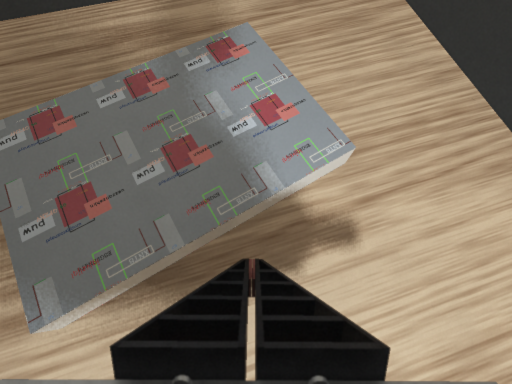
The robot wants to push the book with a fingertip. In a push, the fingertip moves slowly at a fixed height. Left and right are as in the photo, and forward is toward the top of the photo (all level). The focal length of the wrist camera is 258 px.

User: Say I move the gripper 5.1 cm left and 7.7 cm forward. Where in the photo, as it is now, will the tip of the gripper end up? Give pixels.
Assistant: (172, 142)

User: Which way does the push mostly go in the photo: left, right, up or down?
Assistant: up

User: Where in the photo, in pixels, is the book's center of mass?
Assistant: (171, 147)

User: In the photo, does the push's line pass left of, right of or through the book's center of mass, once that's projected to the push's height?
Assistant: Through it

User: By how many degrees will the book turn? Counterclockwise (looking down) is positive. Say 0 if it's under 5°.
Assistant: 0

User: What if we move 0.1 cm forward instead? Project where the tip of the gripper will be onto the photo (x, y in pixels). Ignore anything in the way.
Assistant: (252, 265)

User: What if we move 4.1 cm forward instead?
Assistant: (252, 195)
